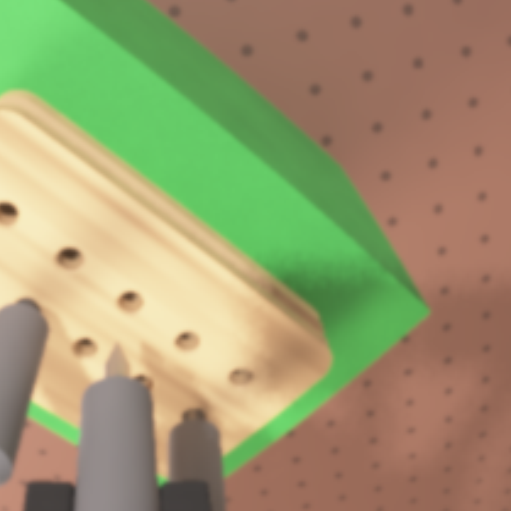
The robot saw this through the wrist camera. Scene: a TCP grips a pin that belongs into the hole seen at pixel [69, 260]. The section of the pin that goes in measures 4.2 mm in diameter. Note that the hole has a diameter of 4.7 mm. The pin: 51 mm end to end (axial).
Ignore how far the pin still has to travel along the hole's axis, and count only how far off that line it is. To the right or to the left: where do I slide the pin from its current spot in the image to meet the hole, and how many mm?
To the left, 10.7 mm

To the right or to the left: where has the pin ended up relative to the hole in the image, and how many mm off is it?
To the right, 10.7 mm

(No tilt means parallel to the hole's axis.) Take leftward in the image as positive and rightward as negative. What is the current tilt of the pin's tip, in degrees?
4°

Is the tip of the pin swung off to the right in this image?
No.

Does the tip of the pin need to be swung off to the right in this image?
Yes.

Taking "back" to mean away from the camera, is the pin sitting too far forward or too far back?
too far back
